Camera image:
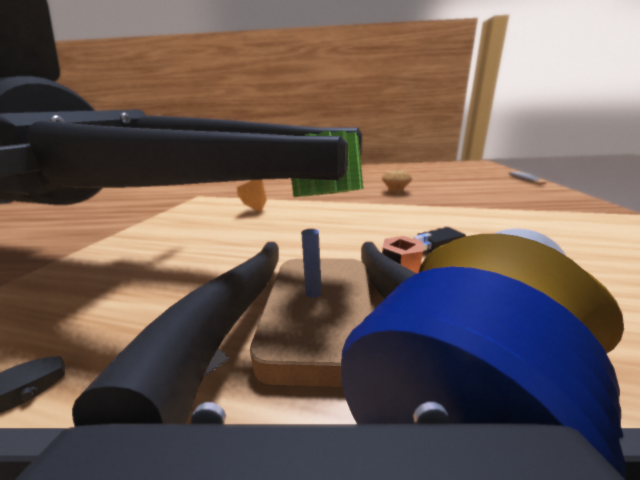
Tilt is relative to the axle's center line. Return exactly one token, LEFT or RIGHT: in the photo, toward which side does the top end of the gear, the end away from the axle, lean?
LEFT
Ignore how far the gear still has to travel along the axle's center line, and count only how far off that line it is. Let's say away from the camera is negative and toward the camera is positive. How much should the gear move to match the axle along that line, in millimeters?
+6.7 mm
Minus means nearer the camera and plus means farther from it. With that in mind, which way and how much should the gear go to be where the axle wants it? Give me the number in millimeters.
-6.7 mm
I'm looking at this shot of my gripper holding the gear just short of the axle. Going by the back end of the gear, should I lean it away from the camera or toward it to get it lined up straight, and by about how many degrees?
Toward the camera, 18°
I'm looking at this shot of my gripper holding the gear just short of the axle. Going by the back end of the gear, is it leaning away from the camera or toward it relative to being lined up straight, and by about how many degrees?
Away from the camera, 18°
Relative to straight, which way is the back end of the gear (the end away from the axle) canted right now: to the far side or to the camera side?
Far side
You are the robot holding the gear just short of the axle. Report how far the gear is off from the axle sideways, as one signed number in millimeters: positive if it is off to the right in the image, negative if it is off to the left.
+8.1 mm
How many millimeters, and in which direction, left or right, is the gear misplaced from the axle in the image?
8.1 mm, right
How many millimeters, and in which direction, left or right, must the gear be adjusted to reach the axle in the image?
8.1 mm, left
